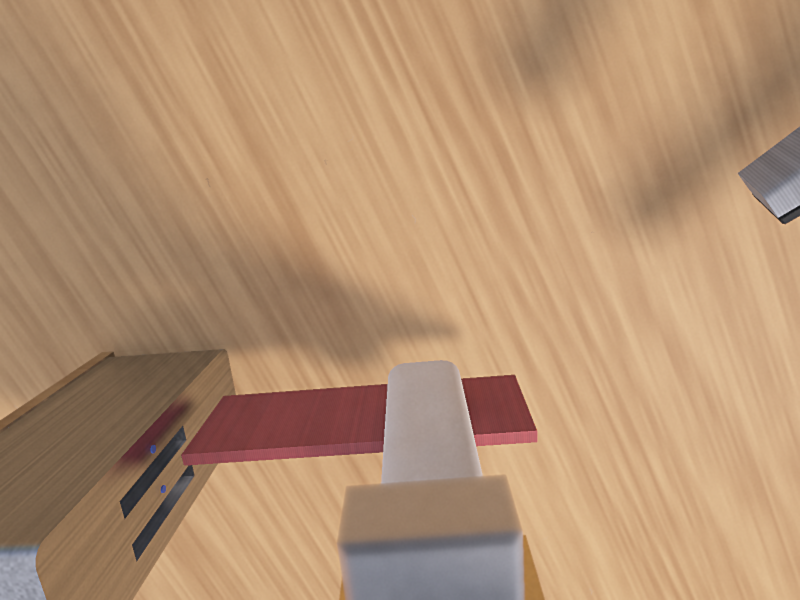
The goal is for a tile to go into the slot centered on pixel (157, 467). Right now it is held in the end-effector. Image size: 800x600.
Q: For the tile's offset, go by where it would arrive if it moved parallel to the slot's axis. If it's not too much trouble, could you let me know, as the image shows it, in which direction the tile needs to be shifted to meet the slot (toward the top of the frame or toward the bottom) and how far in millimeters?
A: Toward the bottom of the frame, 10 mm

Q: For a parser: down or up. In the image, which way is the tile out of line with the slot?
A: up

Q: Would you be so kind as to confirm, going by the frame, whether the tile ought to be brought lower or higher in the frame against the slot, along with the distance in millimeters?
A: Lower, 10 mm

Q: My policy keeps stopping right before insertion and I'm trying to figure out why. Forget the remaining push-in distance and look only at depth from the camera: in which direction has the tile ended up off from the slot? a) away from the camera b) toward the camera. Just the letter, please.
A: a
